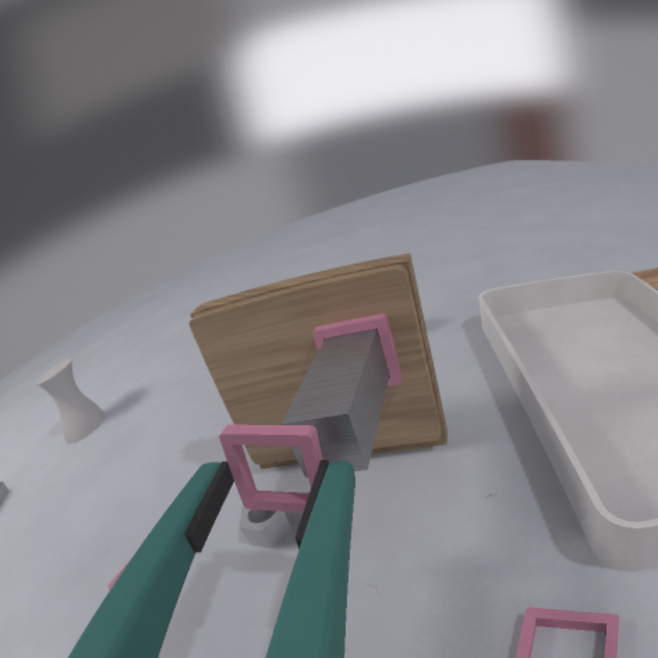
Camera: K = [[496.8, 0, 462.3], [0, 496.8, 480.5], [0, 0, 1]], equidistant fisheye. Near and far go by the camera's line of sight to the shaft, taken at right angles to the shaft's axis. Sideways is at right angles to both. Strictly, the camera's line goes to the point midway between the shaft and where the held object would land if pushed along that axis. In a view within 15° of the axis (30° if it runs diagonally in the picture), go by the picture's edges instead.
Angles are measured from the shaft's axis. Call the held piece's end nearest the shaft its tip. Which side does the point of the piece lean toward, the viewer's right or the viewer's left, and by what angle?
The viewer's right, 4.0°
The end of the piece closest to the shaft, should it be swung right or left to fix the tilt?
It should be swung left.
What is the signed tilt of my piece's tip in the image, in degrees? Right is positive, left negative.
4.0°
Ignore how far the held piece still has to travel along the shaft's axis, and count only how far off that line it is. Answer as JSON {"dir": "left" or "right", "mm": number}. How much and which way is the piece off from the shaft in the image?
{"dir": "left", "mm": 10}
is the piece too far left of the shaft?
yes
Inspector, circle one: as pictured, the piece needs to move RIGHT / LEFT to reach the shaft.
Right
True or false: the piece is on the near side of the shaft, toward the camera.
False
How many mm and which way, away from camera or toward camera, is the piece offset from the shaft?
8 mm away from the camera.
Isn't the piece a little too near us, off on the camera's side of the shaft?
No
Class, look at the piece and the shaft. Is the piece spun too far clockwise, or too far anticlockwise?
clockwise
